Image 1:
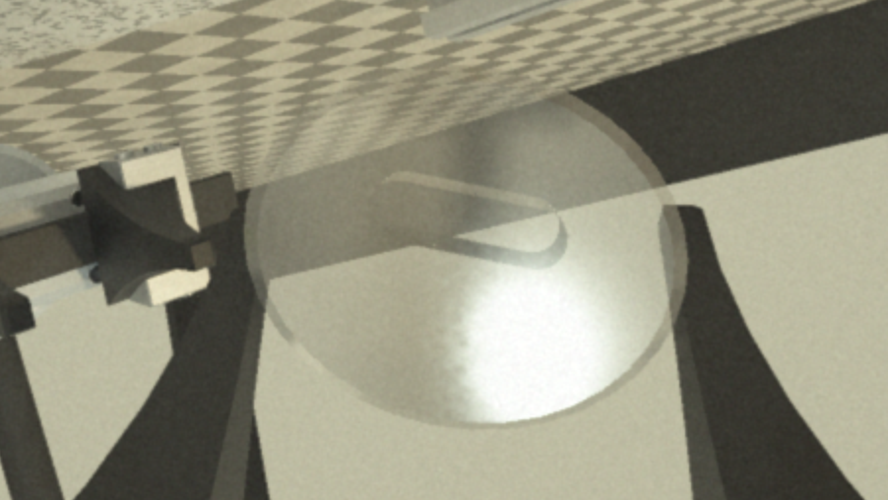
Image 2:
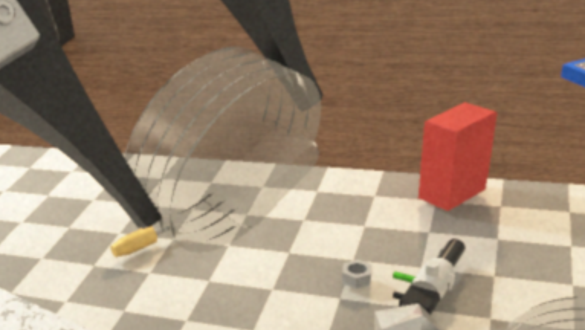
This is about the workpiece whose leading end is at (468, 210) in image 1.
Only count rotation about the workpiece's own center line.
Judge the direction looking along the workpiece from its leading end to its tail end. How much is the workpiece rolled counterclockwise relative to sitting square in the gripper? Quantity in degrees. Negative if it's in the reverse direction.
12

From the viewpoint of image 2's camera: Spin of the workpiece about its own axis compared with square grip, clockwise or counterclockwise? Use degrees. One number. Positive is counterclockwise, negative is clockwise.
12

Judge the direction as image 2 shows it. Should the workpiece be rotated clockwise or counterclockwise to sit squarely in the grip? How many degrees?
12° clockwise
